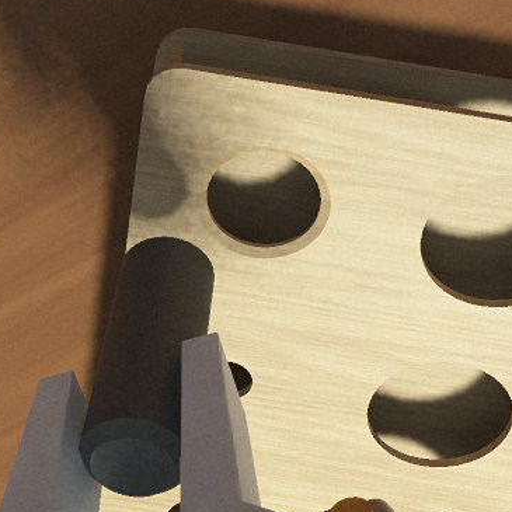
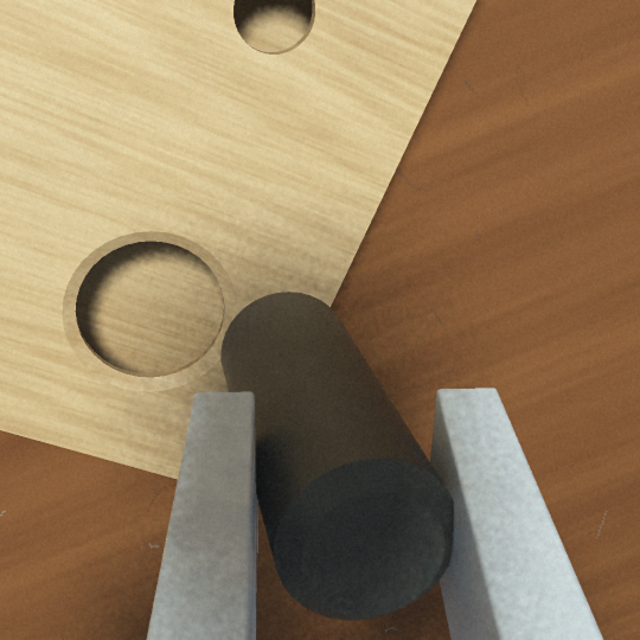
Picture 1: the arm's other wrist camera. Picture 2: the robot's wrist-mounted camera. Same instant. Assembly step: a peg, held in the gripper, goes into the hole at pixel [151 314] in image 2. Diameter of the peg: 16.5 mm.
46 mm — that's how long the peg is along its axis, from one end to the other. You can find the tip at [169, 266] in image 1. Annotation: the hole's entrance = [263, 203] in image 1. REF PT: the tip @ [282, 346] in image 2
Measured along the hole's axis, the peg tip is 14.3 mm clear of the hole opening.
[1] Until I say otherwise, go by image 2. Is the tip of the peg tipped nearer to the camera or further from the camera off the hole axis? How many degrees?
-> further, 2°

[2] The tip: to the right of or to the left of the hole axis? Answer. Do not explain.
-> right

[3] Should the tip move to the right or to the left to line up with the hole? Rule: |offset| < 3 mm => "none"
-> left

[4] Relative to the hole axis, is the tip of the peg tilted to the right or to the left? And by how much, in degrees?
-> left, 1°
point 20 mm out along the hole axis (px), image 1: [257, 268]
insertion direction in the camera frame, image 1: [0.11, -0.56, 0.82]
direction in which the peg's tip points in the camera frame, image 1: [0.10, -0.59, 0.80]
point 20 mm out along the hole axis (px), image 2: [156, 378]
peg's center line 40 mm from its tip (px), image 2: [356, 516]
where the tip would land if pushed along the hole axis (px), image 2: [266, 304]
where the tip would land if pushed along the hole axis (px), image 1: [177, 221]
